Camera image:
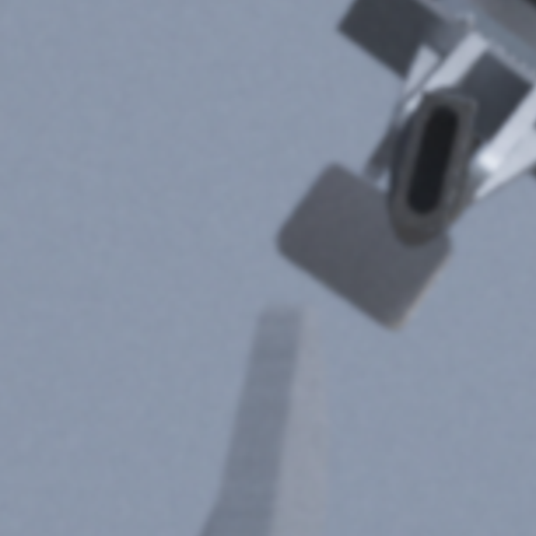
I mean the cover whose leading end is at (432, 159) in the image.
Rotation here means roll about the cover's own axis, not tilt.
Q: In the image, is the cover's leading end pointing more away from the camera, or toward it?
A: toward
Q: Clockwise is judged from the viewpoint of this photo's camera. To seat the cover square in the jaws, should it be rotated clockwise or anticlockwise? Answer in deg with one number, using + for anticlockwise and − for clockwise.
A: -22
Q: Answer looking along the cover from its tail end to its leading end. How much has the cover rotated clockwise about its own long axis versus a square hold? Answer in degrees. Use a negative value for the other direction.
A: 22
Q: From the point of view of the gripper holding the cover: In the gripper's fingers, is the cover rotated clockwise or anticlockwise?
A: clockwise
